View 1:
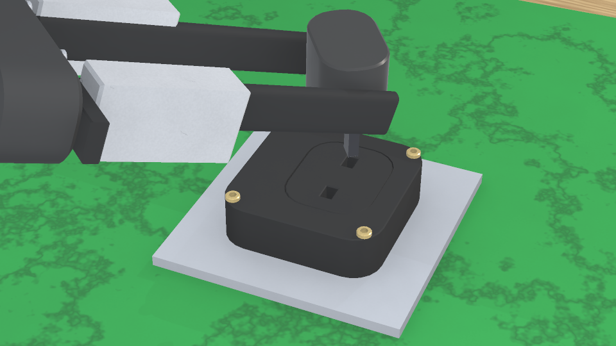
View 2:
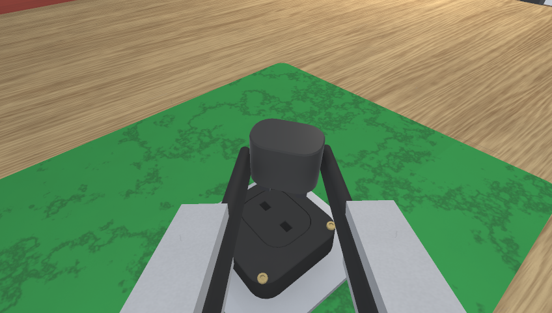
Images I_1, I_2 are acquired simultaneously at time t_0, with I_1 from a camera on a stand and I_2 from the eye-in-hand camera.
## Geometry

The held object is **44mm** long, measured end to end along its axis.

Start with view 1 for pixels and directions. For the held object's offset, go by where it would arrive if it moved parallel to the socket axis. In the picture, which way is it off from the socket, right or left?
right

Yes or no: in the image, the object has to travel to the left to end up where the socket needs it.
Yes

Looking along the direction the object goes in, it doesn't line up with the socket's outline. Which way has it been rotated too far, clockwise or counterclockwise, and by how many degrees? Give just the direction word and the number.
counterclockwise 37

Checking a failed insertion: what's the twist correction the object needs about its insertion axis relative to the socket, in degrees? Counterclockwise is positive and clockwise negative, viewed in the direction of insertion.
-37°

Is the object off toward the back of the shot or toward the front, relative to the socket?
Toward the front

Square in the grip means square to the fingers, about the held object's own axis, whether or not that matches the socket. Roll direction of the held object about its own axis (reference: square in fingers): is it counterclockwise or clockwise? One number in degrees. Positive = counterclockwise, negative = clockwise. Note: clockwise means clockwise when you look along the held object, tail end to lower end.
-14

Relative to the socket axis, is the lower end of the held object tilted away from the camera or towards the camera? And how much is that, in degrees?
4° away

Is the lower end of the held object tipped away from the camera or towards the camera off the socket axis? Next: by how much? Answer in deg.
4° away

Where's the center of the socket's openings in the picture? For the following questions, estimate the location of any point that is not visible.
(339, 176)

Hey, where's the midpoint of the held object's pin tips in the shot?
(343, 134)

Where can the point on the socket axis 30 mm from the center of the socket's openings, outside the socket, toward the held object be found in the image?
(341, 113)

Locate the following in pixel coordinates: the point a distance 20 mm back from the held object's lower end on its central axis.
(345, 92)

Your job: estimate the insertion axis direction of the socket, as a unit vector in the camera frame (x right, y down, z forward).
[-0.01, 0.80, 0.60]

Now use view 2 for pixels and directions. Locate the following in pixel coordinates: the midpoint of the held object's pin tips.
(283, 192)

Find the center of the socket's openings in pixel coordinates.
(275, 215)

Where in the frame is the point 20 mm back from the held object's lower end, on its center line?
(284, 169)

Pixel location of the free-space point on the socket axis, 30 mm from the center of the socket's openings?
(273, 184)

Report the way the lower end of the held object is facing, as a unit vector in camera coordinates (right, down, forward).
[-0.03, 0.73, 0.68]

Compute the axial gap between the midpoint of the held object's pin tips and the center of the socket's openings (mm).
24.9

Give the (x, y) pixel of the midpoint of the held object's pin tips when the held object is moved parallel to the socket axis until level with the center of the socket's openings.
(283, 218)

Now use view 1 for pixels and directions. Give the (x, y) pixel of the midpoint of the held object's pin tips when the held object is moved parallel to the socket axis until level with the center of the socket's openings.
(341, 186)

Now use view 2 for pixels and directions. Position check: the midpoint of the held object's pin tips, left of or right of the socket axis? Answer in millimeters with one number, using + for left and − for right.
-5.7

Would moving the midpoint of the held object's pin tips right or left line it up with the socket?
left

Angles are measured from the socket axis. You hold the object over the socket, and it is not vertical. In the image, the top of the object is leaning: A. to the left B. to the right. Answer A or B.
B

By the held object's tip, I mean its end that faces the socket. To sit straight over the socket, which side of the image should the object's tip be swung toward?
Right
